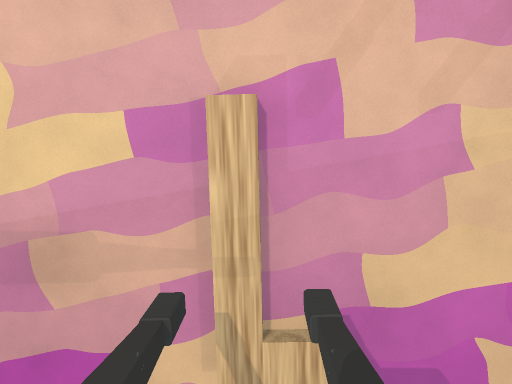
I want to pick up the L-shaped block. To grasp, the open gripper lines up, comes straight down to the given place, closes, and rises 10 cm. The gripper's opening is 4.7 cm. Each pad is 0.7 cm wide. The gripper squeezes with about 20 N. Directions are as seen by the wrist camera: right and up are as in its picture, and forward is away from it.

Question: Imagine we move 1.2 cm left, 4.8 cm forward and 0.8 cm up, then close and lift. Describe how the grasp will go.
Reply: It's held firmly, and lifts cleanly.

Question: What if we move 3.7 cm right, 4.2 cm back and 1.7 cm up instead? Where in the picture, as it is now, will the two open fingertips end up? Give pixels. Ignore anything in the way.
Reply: (287, 290) and (455, 286)
